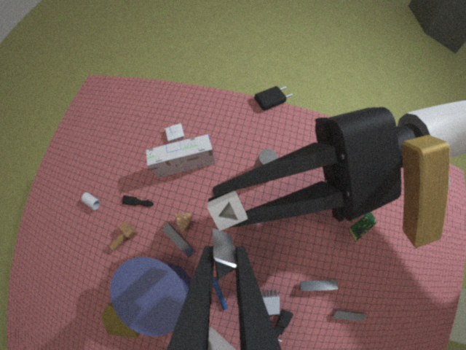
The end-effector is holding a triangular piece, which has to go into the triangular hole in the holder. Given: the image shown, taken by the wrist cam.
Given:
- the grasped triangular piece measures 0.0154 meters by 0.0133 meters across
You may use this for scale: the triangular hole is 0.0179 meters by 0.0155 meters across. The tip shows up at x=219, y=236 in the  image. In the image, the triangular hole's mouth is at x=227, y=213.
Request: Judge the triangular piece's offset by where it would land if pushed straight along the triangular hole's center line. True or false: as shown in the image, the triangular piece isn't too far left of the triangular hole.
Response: False

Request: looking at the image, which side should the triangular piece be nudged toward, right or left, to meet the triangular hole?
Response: right

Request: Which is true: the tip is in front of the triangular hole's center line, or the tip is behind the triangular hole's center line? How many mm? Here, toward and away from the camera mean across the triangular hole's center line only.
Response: behind, 15.3 mm

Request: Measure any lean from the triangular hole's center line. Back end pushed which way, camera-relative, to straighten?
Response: Away from the camera.

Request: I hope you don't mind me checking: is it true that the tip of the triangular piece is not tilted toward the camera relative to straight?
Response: Yes

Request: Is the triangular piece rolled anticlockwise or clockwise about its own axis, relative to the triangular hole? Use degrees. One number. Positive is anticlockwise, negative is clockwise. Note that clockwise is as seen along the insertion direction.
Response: 42

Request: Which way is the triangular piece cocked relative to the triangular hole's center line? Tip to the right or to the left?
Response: left

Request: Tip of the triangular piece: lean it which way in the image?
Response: Right

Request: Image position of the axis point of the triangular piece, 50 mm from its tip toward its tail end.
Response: x=223, y=264

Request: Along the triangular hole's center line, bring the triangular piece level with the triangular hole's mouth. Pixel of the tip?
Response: x=219, y=231

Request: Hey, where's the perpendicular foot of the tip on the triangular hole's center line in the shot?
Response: x=228, y=217
